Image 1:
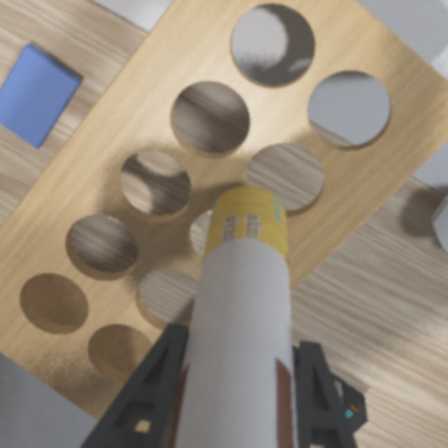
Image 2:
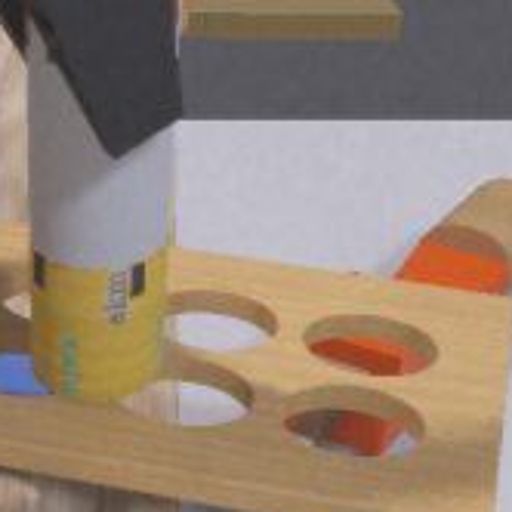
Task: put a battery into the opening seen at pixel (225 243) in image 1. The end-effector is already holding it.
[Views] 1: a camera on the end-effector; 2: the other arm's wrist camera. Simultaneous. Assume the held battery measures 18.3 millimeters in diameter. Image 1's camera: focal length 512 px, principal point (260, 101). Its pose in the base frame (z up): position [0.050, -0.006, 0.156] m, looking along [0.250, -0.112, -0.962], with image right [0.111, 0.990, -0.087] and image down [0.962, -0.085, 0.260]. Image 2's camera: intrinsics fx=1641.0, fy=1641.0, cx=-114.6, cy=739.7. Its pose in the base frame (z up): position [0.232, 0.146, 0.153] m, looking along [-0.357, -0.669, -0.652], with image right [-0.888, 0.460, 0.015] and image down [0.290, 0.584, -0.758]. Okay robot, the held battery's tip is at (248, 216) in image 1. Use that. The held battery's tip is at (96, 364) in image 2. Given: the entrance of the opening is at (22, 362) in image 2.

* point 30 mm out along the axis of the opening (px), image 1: (201, 324)
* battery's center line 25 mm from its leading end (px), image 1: (243, 290)
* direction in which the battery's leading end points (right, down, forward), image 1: [0.02, -0.38, 0.92]
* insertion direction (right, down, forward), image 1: [0.09, -0.26, 0.96]
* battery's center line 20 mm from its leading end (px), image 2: (98, 235)
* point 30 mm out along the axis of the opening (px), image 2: (38, 153)
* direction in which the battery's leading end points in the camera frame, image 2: [0.08, 0.68, 0.73]
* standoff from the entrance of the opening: 1 mm
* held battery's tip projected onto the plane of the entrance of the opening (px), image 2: (95, 373)
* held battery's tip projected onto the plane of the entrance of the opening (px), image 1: (249, 214)
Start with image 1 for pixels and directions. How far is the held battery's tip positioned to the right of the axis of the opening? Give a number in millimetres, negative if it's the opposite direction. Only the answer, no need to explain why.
4
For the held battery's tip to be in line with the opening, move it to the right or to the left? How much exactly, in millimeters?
4 mm left
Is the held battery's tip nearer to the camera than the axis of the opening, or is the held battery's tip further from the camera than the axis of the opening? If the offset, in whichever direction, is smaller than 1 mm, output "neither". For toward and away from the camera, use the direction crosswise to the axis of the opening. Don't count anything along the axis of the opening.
nearer
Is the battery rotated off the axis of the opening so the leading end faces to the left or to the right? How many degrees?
5° left
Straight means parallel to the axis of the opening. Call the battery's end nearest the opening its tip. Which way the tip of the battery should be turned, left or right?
It should be turned to the right.
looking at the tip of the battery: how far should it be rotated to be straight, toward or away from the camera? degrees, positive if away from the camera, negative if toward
+6°
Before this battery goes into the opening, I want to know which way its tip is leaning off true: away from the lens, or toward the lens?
Toward the lens
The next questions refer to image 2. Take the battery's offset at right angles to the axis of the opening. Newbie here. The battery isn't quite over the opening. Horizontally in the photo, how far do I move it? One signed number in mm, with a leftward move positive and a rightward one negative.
+10 mm
